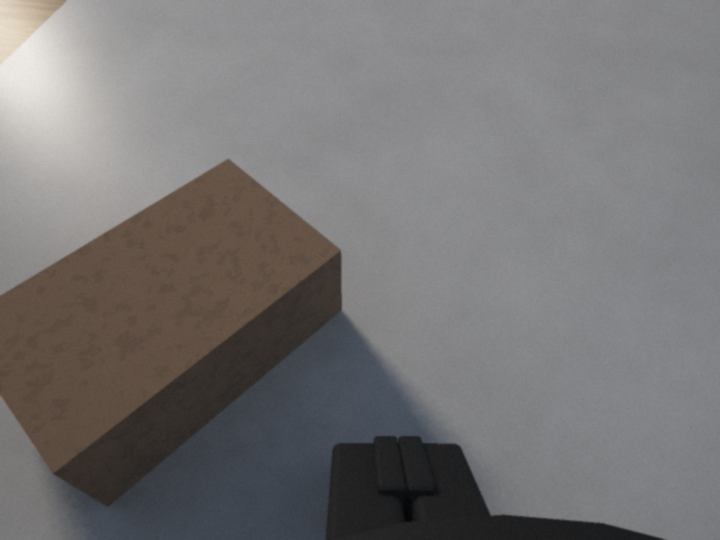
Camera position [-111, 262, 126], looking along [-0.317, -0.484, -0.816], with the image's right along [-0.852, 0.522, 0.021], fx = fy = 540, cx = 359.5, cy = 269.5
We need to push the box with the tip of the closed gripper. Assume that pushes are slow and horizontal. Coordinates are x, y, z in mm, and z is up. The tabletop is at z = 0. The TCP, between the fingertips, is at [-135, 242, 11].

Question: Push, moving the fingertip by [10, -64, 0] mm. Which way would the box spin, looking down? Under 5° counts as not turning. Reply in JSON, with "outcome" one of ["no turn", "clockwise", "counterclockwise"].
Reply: {"outcome": "counterclockwise"}

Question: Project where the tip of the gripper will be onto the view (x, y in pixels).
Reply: [228, 278]

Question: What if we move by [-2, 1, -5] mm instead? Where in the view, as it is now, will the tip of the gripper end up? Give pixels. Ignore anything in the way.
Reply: [405, 484]

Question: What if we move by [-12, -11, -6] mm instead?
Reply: [412, 415]
